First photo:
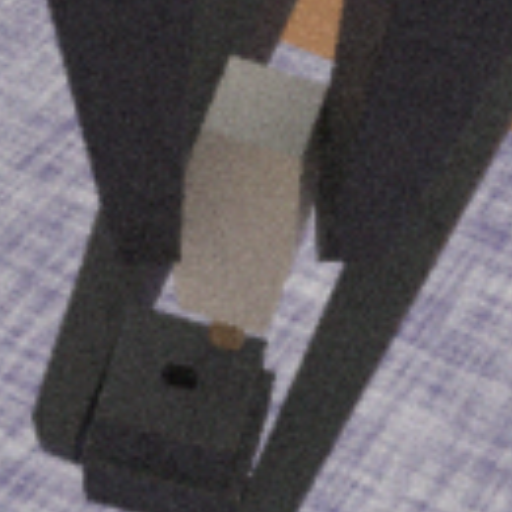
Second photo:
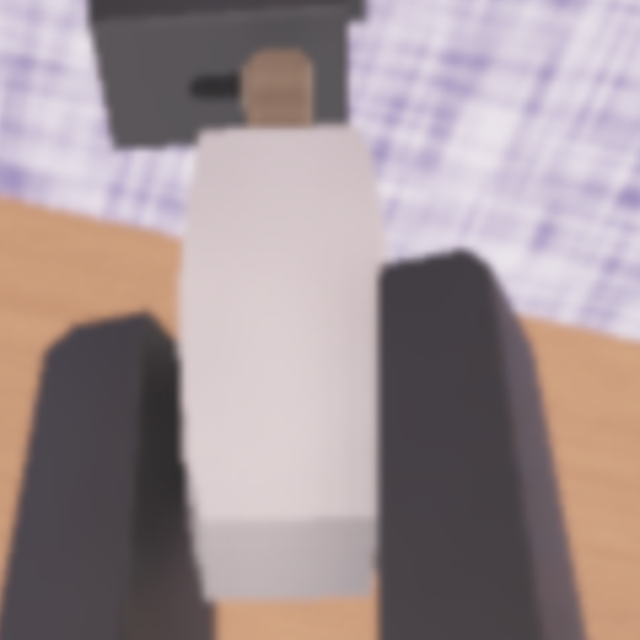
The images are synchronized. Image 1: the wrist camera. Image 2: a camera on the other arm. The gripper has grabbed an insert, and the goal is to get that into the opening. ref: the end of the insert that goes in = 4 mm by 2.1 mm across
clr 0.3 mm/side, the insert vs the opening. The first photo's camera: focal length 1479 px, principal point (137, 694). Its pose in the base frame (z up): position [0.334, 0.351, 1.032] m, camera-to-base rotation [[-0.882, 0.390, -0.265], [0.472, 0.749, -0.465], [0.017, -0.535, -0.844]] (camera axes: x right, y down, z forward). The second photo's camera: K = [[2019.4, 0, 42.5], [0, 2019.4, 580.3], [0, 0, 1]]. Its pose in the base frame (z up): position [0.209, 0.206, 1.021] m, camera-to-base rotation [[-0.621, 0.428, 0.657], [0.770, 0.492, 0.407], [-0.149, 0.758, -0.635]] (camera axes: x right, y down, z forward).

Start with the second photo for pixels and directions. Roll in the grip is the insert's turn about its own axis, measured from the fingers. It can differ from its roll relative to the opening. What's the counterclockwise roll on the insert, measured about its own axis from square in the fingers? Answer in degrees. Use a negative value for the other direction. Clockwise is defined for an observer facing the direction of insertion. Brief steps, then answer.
Across its tip, its midline runs from (249, 63) to (306, 61)
Square in the fingers, that would run from (251, 70) to (305, 54)
So it's rolled about 19° clockwise
So: -19
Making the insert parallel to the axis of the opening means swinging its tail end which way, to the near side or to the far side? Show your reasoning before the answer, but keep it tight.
Tip at (278, 62)
30 mm back along its center line: (286, 474)
If it were straight, that would be at (285, 510)
The difference has a component of 31.1 px to the near side
At about 7.45 px/mm, that's 31.1 / 7.45 = 4.2 mm
Its tail end leans asin(4.2 / 30) = 8° that way, so its tip points to the far side
So: far side
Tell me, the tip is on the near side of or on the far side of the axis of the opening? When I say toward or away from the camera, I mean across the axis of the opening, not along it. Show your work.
The second photo: tip at (278, 62), opening at (223, 86)
The first photo: tip at (225, 340), opening at (181, 376)
Let g be the gap along the axis, d the offset away from the second photo's camera, and s the offset to the right in the second photo
s ≈ 3.4 mm
In the second photo it looks -1.4 mm out along the axis: 0.82 g + 0.58 d - 0.01 s = -1.4
In the first photo it looks 4.1 mm out along the axis: 0.42 g - 0.87 d - 0.24 s = 4.1
Solving: g = 1.7 mm, d = -4.8 mm
So: near side
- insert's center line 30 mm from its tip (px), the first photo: (258, 149)
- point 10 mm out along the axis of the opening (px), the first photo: (184, 334)
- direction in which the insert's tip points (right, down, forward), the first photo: [-0.04, 0.35, 0.94]
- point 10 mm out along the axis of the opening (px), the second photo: (224, 221)
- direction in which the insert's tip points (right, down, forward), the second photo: [0.04, -0.87, 0.49]
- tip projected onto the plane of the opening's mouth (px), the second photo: (277, 38)
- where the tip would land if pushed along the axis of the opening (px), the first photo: (224, 347)
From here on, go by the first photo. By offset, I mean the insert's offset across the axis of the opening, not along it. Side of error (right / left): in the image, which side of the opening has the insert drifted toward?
Right
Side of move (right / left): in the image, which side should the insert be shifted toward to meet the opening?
Left
